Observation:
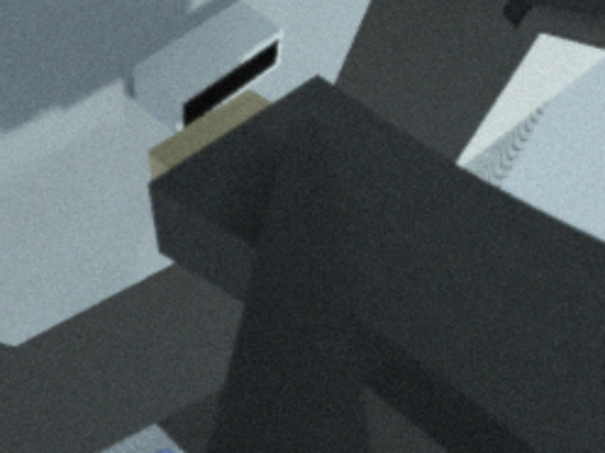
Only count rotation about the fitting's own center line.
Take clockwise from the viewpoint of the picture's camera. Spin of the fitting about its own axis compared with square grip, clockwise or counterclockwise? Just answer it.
clockwise
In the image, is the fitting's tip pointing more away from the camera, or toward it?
away
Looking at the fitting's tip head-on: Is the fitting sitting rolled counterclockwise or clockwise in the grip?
counterclockwise
